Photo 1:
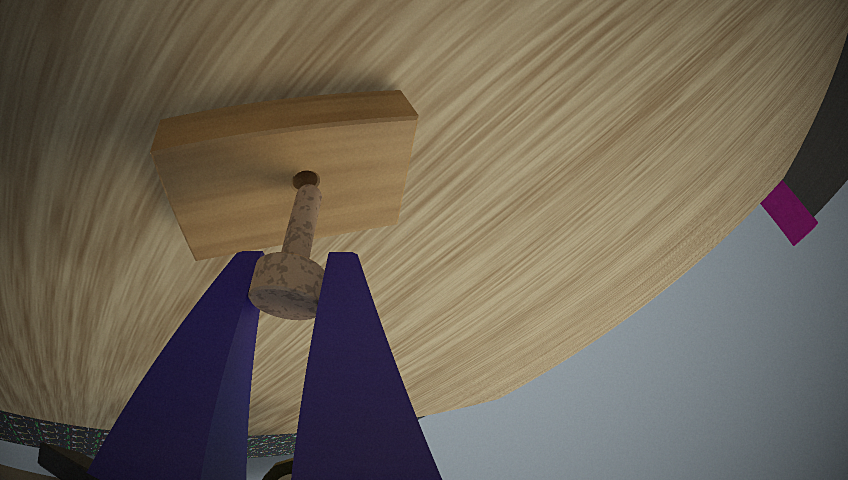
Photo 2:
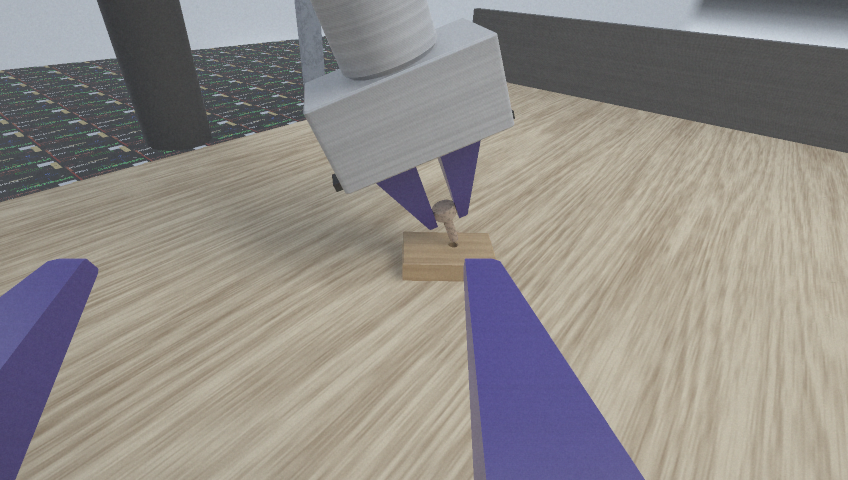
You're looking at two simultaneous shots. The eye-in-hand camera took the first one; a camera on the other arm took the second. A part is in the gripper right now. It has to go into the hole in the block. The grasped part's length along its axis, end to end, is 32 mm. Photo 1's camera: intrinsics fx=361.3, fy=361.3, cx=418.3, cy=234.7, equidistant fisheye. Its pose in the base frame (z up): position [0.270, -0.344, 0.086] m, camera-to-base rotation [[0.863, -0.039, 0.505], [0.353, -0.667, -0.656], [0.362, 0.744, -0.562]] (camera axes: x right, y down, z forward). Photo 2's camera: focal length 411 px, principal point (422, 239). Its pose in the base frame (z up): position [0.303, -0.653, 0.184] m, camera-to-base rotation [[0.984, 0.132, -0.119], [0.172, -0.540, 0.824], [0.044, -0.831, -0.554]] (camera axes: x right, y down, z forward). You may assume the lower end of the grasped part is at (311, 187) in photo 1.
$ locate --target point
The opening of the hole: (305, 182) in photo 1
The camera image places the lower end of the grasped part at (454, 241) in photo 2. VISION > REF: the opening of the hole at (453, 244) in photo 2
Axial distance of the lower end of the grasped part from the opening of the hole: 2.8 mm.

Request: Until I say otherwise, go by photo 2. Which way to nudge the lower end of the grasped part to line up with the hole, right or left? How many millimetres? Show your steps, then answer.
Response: Leading end at (454, 241), hole at (453, 244)
Gap along the axis ≈ 2.8 mm
Pushed straight in, it lands at (454, 244)
Its miss has a component of 1.5 px right
Scale that way ≈ 1.37 px/mm
Offset = 1.5 / 1.37 = 1.1 mm
Final answer: 1.1 mm left
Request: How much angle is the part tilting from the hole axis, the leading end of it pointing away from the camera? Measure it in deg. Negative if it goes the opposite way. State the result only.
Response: 8
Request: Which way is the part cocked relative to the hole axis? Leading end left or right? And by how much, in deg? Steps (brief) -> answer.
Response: Leading end at (454, 241)
30 mm back along its center line: (443, 209)
If it were straight, that would be at (458, 204)
The difference has a component of 14.7 px left
At about 1.46 px/mm, that's 14.7 / 1.46 = 10.1 mm
Its tail end leans asin(10.1 / 30) = 20° that way, so its leading end points right
Final answer: 20 degrees right
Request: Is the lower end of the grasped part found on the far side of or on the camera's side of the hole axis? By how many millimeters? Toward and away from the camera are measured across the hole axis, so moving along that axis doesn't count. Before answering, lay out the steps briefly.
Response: Photo 2: leading end at (454, 241), hole at (453, 244)
Photo 1: leading end at (311, 187), hole at (305, 182)
Let g be the gap along the axis, d the offset away from photo 2's camera, and s the offset to the right in photo 2
s ≈ 1.1 mm
In photo 2 it looks 2.5 mm out along the axis: 0.83 g + 0.56 d = 2.5
In photo 1 it looks 1.8 mm out along the axis: 0.66 g - 0.72 d + 0.21 s = 1.8
Solving: g = 2.8 mm, d = 0.4 mm
Final answer: 0.4 mm to the far side
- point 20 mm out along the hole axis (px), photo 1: (319, 240)
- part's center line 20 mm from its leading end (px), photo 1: (295, 254)
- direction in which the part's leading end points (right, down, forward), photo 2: [0.31, 0.73, 0.61]
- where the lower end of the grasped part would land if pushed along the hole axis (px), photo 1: (309, 180)
